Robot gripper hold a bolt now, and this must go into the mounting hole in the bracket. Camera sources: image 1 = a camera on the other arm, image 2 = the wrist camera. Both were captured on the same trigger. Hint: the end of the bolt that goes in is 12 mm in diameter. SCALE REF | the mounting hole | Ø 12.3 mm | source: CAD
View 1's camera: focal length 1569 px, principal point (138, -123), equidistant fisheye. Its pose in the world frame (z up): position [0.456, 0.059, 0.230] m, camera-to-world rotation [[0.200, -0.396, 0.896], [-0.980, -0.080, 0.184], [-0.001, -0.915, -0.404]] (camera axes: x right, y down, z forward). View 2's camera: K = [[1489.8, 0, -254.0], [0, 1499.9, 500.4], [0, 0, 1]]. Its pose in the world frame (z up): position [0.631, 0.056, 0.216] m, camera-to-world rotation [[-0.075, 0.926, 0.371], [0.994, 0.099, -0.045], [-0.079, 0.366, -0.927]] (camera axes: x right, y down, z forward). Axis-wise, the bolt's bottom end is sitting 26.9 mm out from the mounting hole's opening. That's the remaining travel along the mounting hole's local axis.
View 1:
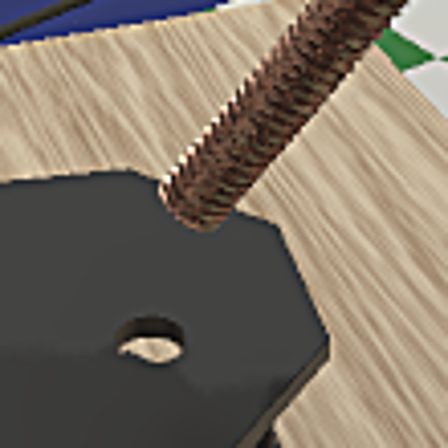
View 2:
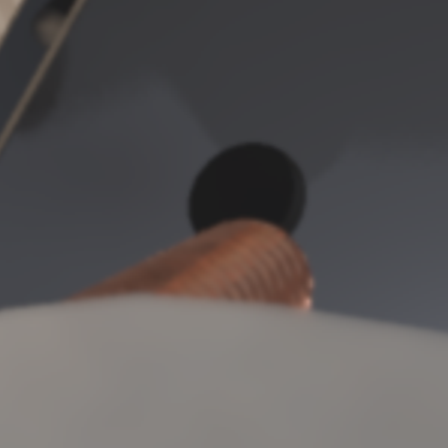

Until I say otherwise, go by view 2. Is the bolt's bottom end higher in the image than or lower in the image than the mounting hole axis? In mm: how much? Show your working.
Tip at (249, 283), mounting hole at (247, 201)
Gap along the axis ≈ 26.9 mm
Pushed straight in, it lands at (190, 224)
Its miss has a component of 23.9 px toward the bottom of the picture
Scale that way ≈ 9.53 px/mm
Offset = 23.9 / 9.53 = 2.5 mm
=> lower, 2.5 mm
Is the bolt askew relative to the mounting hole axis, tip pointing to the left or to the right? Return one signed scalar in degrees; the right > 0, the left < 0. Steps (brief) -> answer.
Tip at (249, 283)
10 mm back along its center line: (206, 308)
If it were straight, that would be at (276, 311)
The difference has a component of 66.1 px to the left
At about 12.08 px/mm, that's 66.1 / 12.08 = 5.5 mm
Its tail end leans asin(5.5 / 10) = 33° that way, so its tip points to the right
=> 33
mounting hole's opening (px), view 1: (150, 339)
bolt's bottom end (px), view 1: (187, 206)
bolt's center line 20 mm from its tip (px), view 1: (259, 121)
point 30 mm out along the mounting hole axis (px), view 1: (151, 197)
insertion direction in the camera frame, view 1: [0.00, 0.91, 0.40]
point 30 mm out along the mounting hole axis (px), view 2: (327, 264)
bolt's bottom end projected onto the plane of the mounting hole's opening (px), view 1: (185, 332)
